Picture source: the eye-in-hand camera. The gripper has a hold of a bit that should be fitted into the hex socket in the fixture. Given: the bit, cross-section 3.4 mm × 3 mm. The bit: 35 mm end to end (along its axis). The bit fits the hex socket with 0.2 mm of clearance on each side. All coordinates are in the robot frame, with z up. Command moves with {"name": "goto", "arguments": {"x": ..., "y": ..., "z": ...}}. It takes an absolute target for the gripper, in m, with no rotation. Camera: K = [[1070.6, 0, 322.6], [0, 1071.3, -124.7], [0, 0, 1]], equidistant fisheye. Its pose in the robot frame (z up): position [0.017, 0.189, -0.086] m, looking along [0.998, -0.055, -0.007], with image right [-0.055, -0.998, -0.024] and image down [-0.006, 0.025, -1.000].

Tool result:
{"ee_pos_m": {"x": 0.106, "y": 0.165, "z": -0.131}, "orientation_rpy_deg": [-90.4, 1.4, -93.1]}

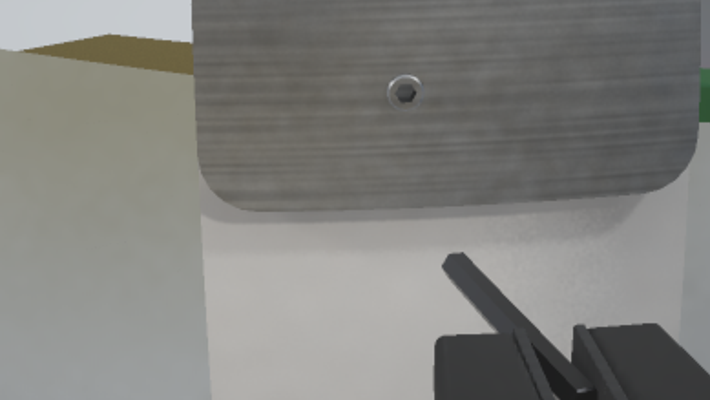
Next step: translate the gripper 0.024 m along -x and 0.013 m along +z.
{"name": "goto", "arguments": {"x": 0.082, "y": 0.165, "z": -0.118}}
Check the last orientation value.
[-90.4, 1.4, -93.1]
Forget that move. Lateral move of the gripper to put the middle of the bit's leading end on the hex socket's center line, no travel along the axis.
{"name": "goto", "arguments": {"x": 0.106, "y": 0.165, "z": -0.125}}
